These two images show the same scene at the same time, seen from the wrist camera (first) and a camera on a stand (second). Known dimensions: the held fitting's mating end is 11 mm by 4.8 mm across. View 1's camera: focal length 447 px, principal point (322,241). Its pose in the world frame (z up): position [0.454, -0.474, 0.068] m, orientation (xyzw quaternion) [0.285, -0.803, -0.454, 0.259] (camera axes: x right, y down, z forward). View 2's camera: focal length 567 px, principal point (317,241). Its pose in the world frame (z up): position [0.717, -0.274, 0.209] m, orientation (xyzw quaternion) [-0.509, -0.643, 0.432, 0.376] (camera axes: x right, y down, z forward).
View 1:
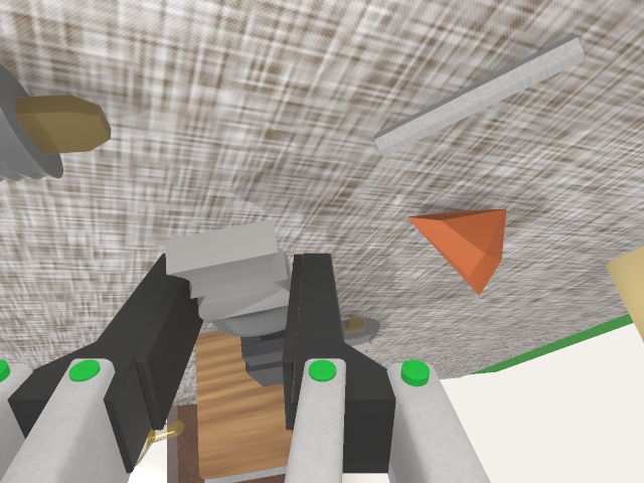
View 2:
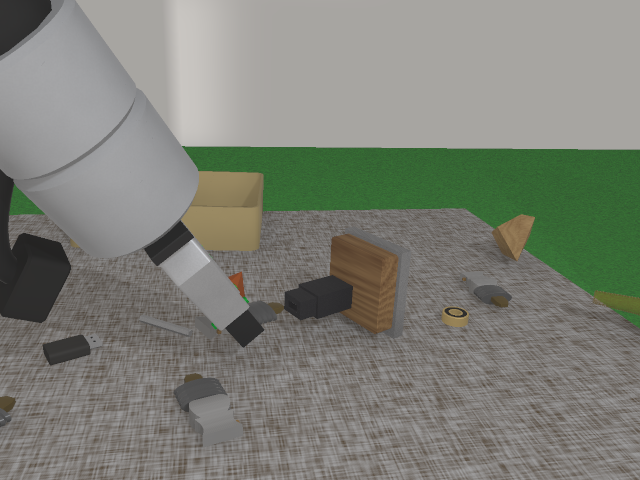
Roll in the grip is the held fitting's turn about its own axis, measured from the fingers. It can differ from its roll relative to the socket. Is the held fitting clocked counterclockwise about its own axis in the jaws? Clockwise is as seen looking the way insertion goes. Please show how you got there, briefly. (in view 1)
Across its leading end, its midline runs from (261,330) to (281,326)
Square in the fingers, that would run from (261,328) to (281,328)
So it's rolled about 11° counterclockwise
Answer: Yes
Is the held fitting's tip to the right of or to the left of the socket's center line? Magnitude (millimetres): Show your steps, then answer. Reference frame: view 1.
Leading end at (271,328), socket at (269,331)
Gap along the axis ≈ 8.1 mm
Pushed straight in, it lands at (275,334)
Its miss has a component of 5.6 px right
Scale that way ≈ 2.87 px/mm
Offset = 5.6 / 2.87 = 2.0 mm
Answer: Right, 2.0 mm
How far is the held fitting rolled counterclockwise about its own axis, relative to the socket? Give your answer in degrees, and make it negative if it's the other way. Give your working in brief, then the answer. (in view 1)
Across its leading end, its midline runs from (261,330) to (281,326)
Matched to the socket, that would run from (261,329) to (281,326)
So it's rolled about 2° counterclockwise
Answer: 2
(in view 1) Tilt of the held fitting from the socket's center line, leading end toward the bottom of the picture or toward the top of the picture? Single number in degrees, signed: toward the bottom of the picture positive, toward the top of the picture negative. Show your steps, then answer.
Leading end at (271,328)
50 mm back along its center line: (234,269)
If it were straight, that would be at (232,267)
The difference has a component of 1.3 px toward the bottom of the picture
At about 4.07 px/mm, that's 1.3 / 4.07 = 0.3 mm
Its rear end leans asin(0.3 / 50) = 0° that way
Answer: 0
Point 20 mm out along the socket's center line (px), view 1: (258,314)
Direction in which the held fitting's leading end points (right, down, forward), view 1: [0.06, 0.44, 0.89]
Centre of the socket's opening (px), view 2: (292,306)
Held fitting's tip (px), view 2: (281,306)
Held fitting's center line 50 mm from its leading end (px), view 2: (219,323)
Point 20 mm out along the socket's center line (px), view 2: (268,312)
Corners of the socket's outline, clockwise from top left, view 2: (287,300), (296,305), (296,312), (287,306)
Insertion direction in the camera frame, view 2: [0.79, -0.18, 0.58]
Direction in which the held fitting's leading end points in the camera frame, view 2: [0.80, -0.17, 0.58]
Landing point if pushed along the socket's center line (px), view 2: (290,303)
